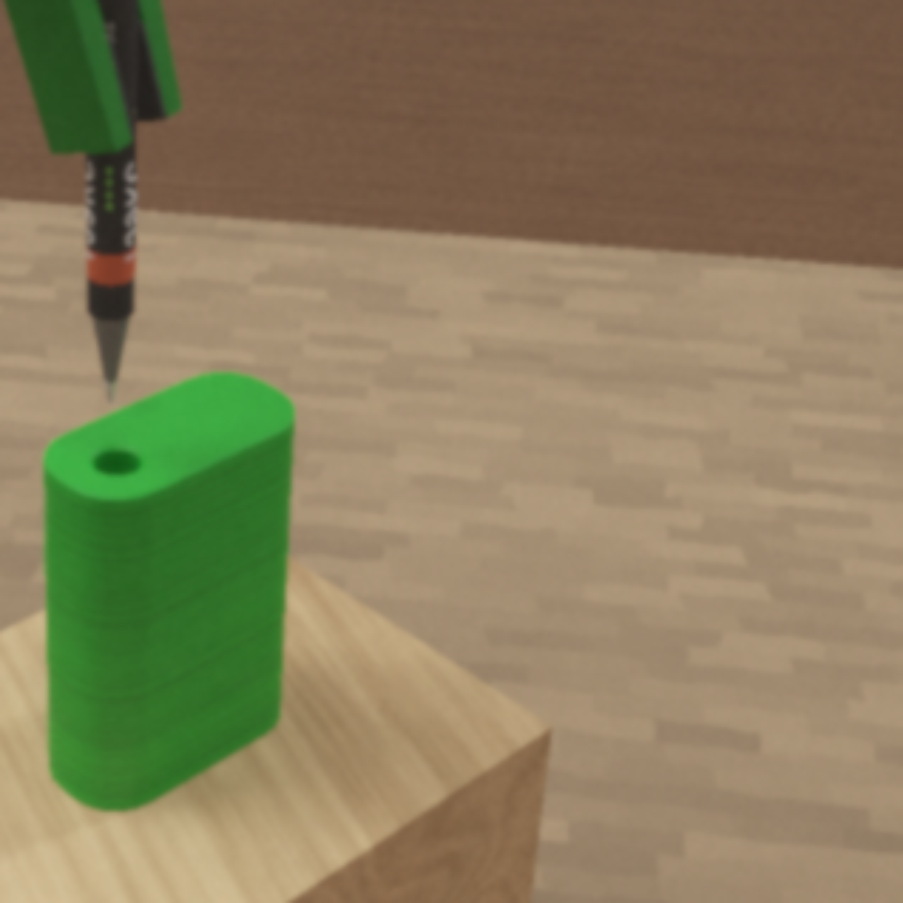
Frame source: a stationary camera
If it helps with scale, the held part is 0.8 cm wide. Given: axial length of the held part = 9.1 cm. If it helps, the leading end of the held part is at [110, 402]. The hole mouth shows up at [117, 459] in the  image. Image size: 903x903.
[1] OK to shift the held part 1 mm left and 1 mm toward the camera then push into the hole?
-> No. That move goes the wrong way. Move the held part 1 mm right and 1 mm toward the camera. Then push it straight in.
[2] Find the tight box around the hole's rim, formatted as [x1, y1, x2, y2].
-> [92, 446, 141, 473]
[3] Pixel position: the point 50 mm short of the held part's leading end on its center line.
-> [111, 131]
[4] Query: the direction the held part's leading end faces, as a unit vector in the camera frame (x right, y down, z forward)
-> [-0.01, 0.89, 0.45]
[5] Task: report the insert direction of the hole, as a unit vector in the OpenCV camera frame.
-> [-0.01, 0.89, 0.45]
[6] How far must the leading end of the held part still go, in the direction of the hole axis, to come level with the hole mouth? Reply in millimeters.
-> 11 mm
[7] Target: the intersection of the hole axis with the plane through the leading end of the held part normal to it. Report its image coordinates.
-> [117, 404]
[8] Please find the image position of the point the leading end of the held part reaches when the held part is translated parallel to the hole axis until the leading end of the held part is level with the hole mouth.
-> [110, 457]
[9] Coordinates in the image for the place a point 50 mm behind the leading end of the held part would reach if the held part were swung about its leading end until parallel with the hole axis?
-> [111, 131]
